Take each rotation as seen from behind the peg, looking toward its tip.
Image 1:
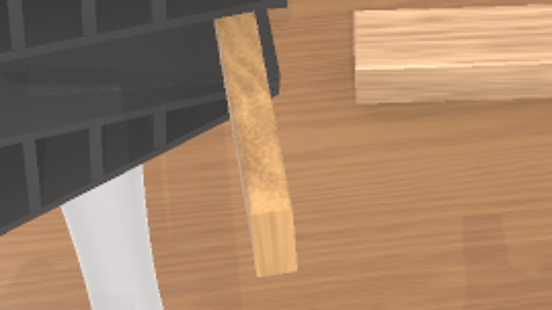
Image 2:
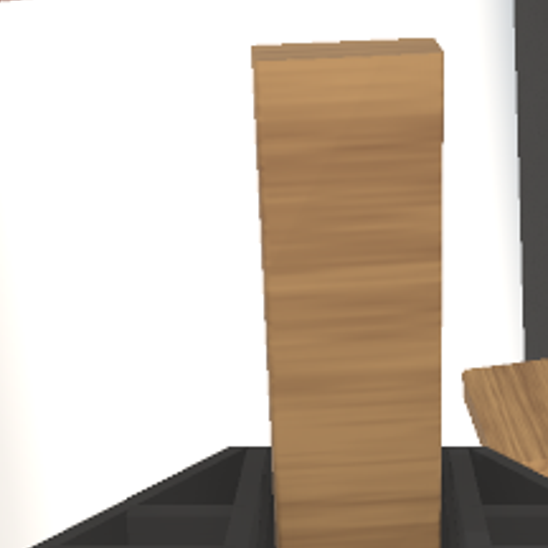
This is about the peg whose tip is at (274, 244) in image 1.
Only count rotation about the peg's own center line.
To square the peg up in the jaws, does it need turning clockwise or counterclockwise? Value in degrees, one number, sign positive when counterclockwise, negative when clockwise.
6
